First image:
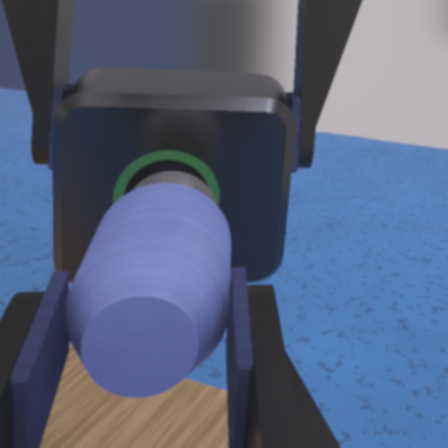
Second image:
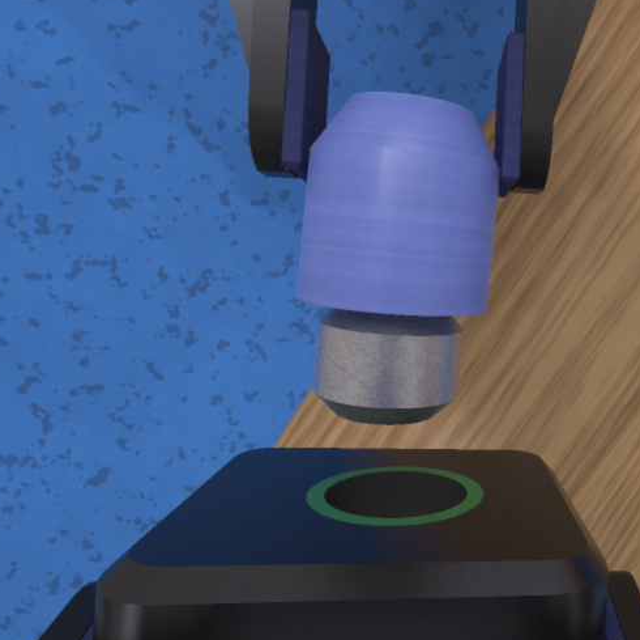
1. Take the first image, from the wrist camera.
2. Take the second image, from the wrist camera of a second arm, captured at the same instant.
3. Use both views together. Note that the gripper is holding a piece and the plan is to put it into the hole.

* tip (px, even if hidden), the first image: (172, 207)
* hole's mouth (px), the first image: (167, 198)
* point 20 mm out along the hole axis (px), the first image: (158, 252)
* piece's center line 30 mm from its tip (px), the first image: (150, 303)
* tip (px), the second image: (385, 410)
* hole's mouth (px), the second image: (397, 492)
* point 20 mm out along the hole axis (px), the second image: (406, 345)
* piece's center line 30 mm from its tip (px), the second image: (406, 179)
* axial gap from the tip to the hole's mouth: 12.1 mm
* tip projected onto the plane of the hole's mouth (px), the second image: (379, 505)
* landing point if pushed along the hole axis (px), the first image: (177, 178)
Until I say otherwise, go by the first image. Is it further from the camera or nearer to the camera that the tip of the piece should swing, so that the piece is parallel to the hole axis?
nearer
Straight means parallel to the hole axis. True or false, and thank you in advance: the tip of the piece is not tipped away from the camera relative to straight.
False
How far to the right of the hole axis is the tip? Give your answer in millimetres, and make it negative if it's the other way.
+1.5
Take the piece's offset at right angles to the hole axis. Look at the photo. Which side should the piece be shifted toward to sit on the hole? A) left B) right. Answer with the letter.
A
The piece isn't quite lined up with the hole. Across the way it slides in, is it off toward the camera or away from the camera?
toward
